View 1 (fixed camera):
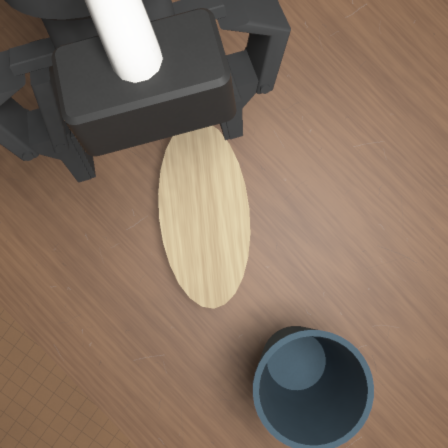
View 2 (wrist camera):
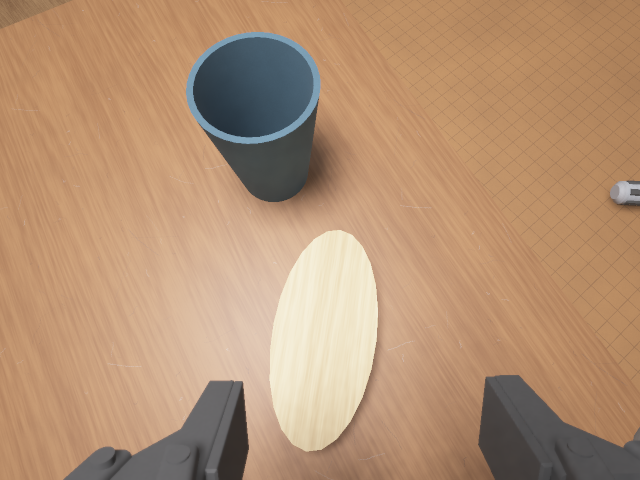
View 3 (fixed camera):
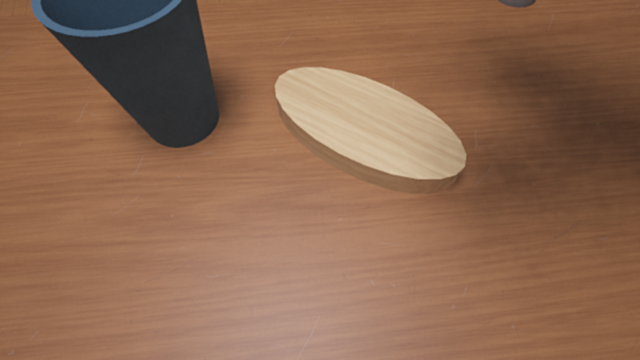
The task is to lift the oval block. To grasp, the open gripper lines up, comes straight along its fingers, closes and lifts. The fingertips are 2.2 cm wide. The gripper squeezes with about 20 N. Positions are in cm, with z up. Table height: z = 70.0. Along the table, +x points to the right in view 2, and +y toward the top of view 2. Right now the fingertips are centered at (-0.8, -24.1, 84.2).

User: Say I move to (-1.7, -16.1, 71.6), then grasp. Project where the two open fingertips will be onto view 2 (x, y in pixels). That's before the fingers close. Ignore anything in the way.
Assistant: (276, 259) and (378, 257)

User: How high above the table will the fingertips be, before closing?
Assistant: 1.6 cm

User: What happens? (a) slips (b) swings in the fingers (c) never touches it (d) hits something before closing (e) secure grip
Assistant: e
